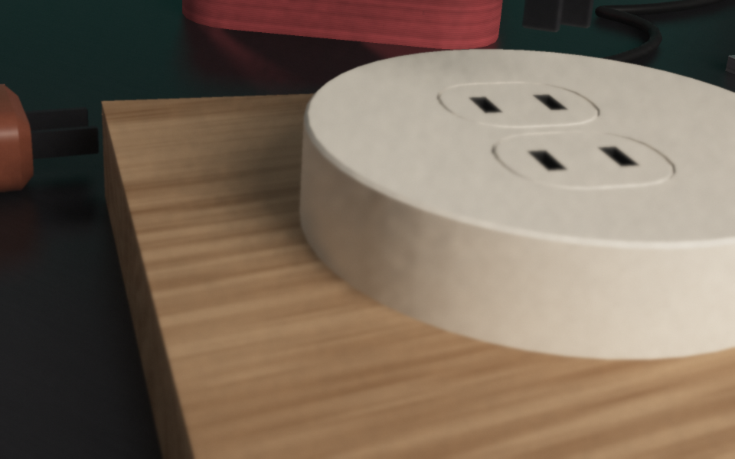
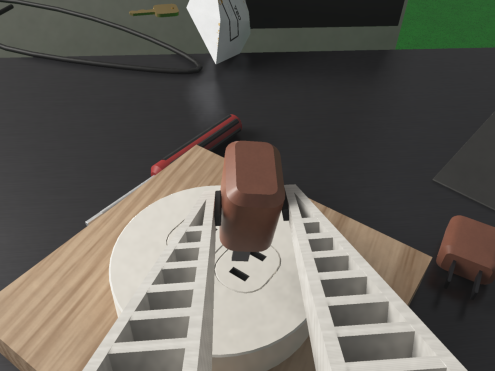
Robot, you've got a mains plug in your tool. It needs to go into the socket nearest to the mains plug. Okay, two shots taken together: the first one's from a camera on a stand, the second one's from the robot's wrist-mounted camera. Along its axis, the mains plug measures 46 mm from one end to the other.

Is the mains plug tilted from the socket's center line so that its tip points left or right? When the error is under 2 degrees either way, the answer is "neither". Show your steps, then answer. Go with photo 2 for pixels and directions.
Tip at [239, 246]
30 mm back along its center line: [249, 197]
If it were straight, that would be at [241, 188]
The difference has a component of 8.0 px right
At about 2.91 px/mm, that's 8.0 / 2.91 = 2.7 mm
Its top leans asin(2.7 / 30) = 5° that way, so its tip points left
Answer: Left

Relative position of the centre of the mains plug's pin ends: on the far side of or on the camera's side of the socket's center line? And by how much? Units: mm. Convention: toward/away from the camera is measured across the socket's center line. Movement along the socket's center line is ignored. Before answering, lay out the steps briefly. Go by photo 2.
Photo 2: tip at [239, 246], socket at [248, 264]
Photo 1: tip at [556, 27], socket at [518, 103]
Let g be the gap along the axis, d the offset away from photo 2's camera, and s the offset to the right in photo 2
s ≈ -3.9 mm
In photo 2 it looks 6.7 mm out along the axis: 0.63 g + 0.78 d + 0.01 s = 6.7
In photo 1 it looks 13.8 mm out along the axis: 0.95 g - 0.27 d + 0.17 s = 13.8
Solving: g = 14.4 mm, d = -3.0 mm
Answer: Camera's side, 3.0 mm

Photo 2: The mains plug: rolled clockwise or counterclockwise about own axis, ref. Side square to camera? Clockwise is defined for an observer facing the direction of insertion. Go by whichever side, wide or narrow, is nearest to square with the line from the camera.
Counterclockwise

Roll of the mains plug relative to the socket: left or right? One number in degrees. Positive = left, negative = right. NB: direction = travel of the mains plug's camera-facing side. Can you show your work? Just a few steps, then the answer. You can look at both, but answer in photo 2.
Across its tip, its midline runs from [231, 245] to [247, 246]
Matched to the socket, that would run from [232, 241] to [245, 250]
So it's rolled about 38° right
Answer: -38

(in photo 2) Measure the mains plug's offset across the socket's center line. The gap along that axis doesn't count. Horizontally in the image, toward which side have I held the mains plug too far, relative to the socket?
The left.

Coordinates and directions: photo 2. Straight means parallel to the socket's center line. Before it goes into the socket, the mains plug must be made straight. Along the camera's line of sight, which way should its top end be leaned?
Away from the camera

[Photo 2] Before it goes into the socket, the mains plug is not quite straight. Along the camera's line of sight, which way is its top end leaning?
Toward the camera
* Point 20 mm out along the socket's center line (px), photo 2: [250, 231]
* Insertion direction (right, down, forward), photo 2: [-0.04, 0.74, 0.67]
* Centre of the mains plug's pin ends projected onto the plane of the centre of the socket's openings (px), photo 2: [238, 269]
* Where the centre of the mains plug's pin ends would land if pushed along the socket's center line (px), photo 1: [545, 105]

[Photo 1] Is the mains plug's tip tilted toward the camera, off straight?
Yes.

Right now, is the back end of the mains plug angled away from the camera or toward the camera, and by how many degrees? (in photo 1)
Away from the camera, 9 degrees
